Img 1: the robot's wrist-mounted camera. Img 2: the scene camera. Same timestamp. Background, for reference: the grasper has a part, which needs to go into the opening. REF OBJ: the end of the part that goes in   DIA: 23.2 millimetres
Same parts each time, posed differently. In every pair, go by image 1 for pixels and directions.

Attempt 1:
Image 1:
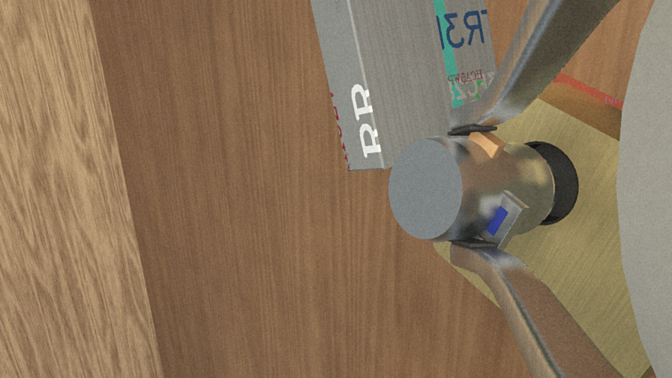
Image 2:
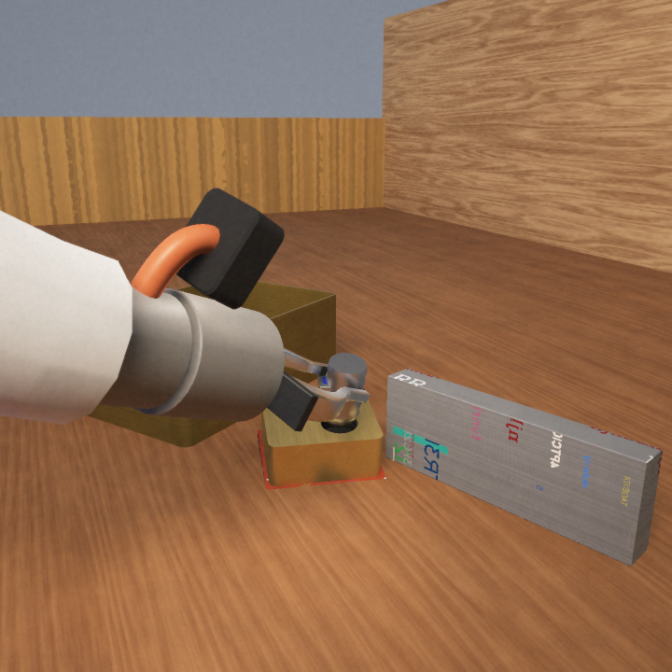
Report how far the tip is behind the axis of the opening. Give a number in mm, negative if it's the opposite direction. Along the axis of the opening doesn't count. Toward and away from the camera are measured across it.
+1.6
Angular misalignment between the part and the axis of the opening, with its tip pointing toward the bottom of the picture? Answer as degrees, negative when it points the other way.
+7.4
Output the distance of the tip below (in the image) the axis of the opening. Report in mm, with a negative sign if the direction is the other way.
+1.1
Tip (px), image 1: [531, 188]
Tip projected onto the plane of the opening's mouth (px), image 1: [533, 188]

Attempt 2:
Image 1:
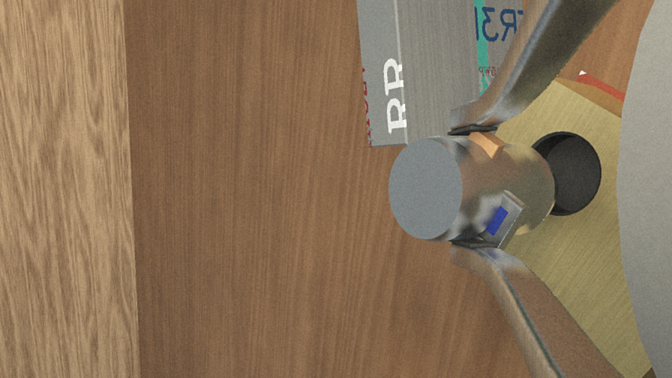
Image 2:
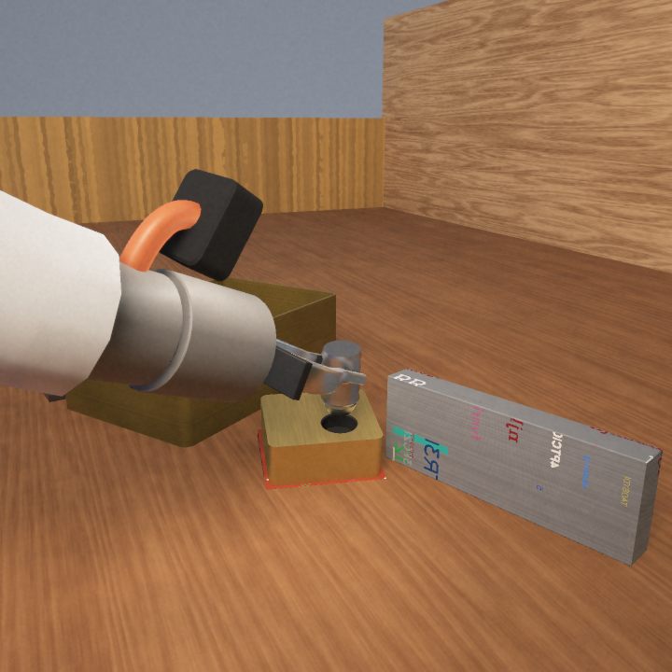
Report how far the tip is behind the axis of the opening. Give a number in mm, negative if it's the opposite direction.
+4.8
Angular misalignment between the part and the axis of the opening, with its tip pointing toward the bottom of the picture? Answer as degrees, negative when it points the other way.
0.0
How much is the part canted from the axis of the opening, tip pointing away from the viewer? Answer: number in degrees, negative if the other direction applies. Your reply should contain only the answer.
0.0
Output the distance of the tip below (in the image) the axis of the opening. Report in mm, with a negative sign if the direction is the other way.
+4.6
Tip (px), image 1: [531, 188]
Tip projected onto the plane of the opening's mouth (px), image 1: [543, 188]
